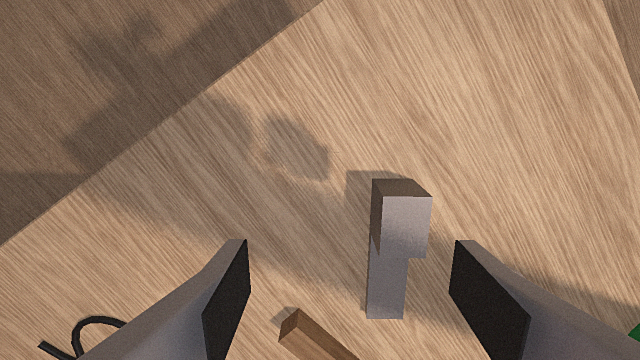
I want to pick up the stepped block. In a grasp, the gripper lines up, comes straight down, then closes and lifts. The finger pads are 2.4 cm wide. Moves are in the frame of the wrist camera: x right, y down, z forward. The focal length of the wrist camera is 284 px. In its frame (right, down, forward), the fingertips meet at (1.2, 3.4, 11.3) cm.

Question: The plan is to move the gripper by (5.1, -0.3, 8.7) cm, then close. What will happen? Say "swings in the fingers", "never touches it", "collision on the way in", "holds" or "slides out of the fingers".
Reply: holds
